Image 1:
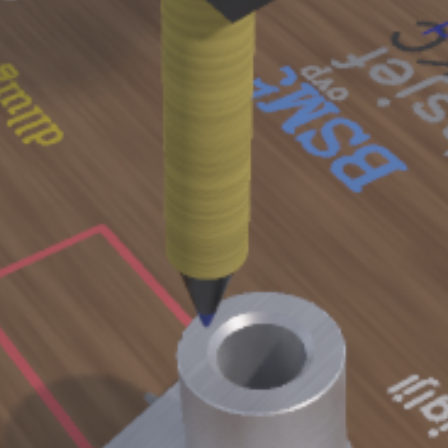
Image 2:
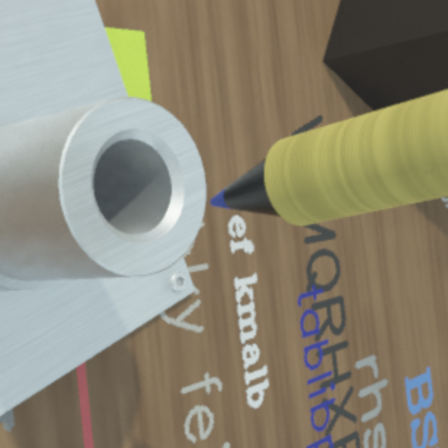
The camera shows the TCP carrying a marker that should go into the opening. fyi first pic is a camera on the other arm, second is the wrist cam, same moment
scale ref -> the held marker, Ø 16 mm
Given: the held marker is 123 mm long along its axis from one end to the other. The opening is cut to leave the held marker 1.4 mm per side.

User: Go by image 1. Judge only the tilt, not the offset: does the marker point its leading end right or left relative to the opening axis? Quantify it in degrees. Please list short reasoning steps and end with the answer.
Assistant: Leading end at (206, 324)
50 mm back along its center line: (207, 143)
If it were straight, that would be at (191, 131)
The difference has a component of 15.8 px right
At about 5.45 px/mm, that's 15.8 / 5.45 = 2.9 mm
Its tail end leans asin(2.9 / 50) = 3° that way, so its leading end points left
Final answer: 3° left
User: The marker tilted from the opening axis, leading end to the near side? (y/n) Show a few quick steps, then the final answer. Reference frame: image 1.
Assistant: Leading end at (206, 324)
50 mm back along its center line: (207, 143)
If it were straight, that would be at (191, 131)
The difference has a component of 11.8 px to the near side
At about 3.4 px/mm, that's 11.8 / 3.4 = 3.5 mm
Its tail end leans asin(3.5 / 50) = 4° that way, so its leading end points to the far side
Final answer: no
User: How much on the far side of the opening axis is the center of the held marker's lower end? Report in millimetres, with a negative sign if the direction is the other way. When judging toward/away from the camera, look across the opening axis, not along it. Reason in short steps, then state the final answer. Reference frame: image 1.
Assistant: Image 1: leading end at (206, 324), opening at (261, 349)
Image 2: leading end at (213, 202), opening at (140, 185)
Let g be the gap along the axis, d the offset away from image 1's camera, and s the offset to the right in image 1
s ≈ -10.8 mm
In image 1 it looks 5.8 mm out along the axis: 0.69 g + 0.72 d + 0.02 s = 5.8
In image 2 it looks 13.3 mm out along the axis: 0.63 g - 0.43 d - 0.65 s = 13.3
Solving: g = 9.5 mm, d = -0.7 mm
Final answer: -0.7
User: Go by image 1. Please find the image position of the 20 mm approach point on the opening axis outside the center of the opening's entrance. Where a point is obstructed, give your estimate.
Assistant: (257, 279)
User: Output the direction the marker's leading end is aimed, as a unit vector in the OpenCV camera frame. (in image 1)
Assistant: [-0.04, 0.76, 0.64]
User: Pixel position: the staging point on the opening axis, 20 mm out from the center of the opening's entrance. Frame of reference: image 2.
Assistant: (211, 175)
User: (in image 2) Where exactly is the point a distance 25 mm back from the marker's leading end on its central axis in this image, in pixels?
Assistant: (307, 178)
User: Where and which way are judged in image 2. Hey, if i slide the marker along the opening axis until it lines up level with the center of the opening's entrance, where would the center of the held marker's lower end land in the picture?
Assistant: (181, 206)
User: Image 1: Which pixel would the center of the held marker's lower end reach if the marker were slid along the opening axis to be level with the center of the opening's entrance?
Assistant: (209, 356)
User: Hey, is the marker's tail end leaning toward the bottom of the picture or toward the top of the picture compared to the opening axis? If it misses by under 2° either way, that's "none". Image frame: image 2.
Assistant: up
